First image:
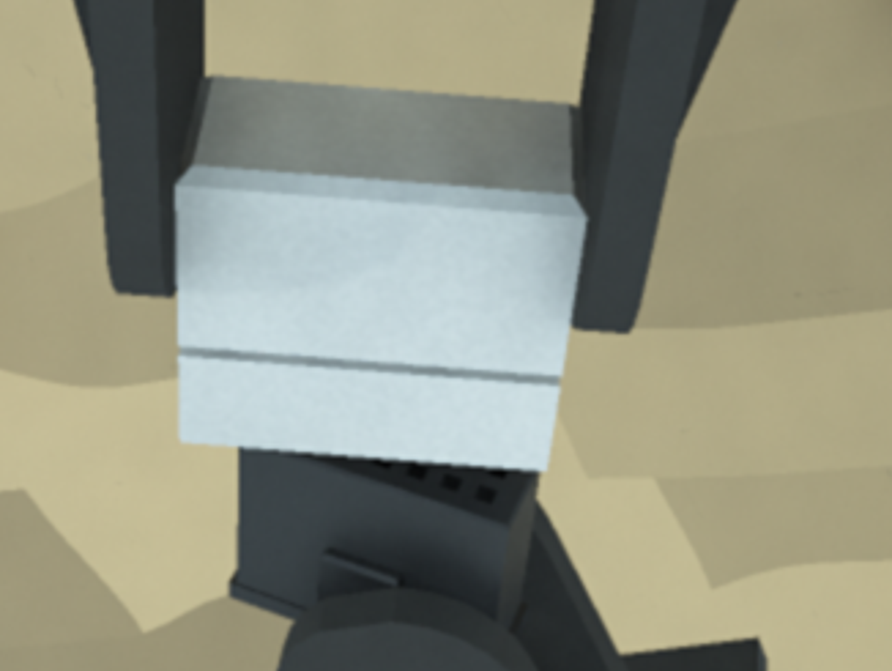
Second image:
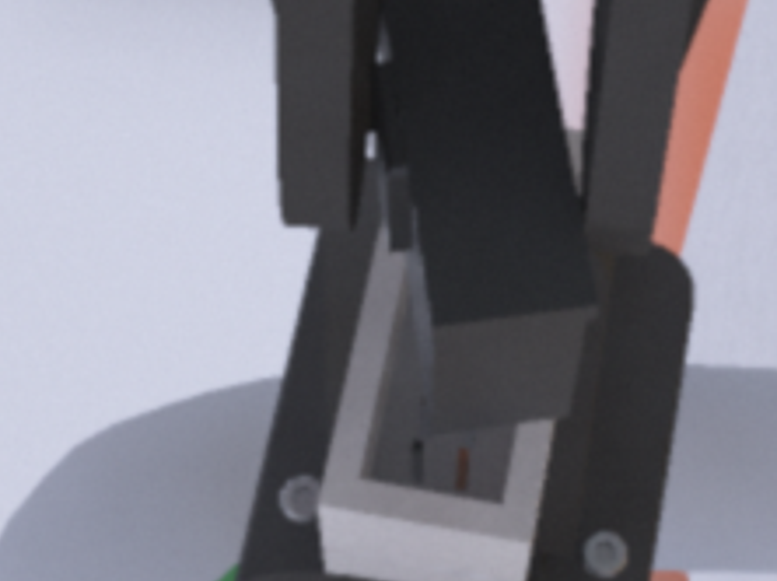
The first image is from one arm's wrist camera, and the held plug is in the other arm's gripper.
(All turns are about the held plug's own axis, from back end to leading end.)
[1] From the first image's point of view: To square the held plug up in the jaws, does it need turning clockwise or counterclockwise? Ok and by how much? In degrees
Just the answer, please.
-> 12.9 degrees counterclockwise
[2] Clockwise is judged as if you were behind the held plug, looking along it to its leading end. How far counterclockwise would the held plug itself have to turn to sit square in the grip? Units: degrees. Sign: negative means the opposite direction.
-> -12.9
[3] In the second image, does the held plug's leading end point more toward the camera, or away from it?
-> away
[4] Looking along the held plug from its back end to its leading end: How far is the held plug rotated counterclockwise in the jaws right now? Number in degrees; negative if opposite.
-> +12.9
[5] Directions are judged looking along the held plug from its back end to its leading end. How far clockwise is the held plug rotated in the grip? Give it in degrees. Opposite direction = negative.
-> -12.9
